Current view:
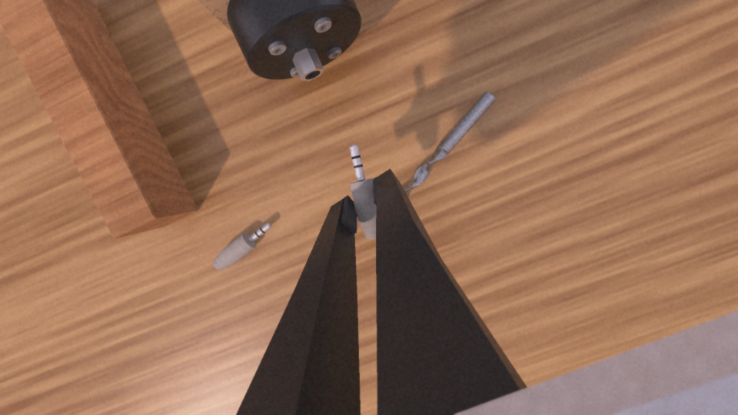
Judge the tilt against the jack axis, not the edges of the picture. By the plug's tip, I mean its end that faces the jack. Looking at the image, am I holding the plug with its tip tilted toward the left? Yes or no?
No

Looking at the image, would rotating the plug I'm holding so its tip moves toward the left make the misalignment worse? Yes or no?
No

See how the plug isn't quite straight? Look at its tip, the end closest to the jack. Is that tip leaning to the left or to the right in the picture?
Right

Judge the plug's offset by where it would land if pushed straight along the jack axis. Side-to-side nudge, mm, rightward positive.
-3 mm

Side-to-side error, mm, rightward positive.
3 mm

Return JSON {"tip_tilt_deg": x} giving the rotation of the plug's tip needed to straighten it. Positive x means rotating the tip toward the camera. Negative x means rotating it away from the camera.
{"tip_tilt_deg": -4}

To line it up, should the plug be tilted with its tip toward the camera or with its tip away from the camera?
Tilt it 4° with its tip away from the camera.

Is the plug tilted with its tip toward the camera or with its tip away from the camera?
It's tilted 4° with its tip toward the camera.

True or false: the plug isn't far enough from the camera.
True

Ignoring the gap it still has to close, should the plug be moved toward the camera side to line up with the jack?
No

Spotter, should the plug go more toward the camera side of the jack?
No
